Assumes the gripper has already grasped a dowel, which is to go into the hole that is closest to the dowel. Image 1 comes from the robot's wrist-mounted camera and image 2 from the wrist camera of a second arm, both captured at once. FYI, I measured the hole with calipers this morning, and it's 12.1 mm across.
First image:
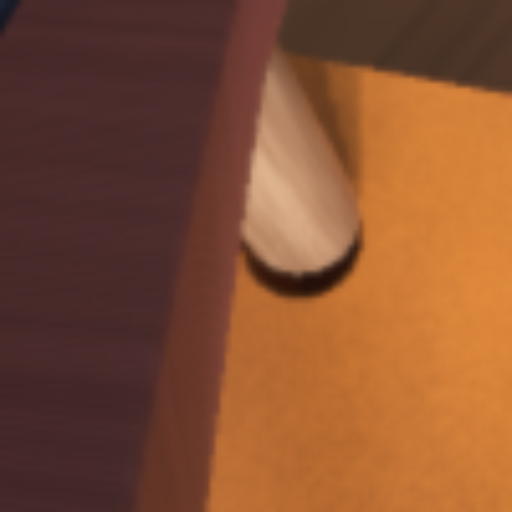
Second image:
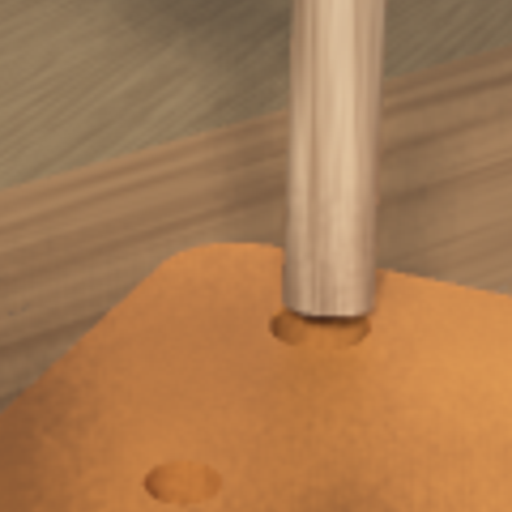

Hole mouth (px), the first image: (299, 234)
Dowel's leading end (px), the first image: (301, 216)
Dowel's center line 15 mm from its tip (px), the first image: (264, 155)
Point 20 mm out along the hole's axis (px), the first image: (252, 196)
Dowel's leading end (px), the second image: (327, 302)
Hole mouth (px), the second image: (319, 324)
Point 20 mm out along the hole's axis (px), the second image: (324, 175)
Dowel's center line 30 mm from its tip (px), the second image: (337, 62)
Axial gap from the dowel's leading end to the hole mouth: 2.5 mm
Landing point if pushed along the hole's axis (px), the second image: (327, 320)
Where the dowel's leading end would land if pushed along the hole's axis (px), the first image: (306, 221)

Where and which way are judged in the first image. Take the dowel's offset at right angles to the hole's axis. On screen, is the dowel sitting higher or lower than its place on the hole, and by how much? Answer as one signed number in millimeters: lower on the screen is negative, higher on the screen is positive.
+1.4 mm

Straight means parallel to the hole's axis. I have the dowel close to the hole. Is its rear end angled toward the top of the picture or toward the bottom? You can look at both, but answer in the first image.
Top

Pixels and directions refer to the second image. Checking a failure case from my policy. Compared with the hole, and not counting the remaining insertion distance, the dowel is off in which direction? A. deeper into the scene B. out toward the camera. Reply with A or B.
A

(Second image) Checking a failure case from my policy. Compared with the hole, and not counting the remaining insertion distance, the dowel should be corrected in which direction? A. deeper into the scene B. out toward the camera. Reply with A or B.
B
